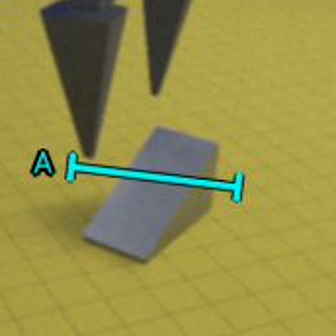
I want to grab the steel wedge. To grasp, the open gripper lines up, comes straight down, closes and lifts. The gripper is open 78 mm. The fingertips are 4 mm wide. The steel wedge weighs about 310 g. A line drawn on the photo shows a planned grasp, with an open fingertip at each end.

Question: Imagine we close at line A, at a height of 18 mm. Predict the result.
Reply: It's held firmly, and lifts cleanly.
